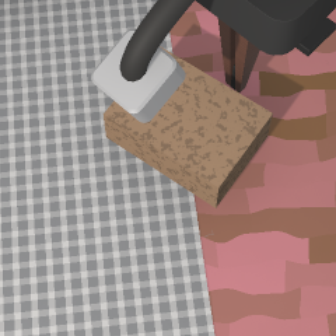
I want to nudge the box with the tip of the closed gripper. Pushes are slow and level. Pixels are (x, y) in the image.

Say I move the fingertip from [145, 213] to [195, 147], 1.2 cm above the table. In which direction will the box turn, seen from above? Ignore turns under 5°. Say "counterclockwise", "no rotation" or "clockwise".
counterclockwise
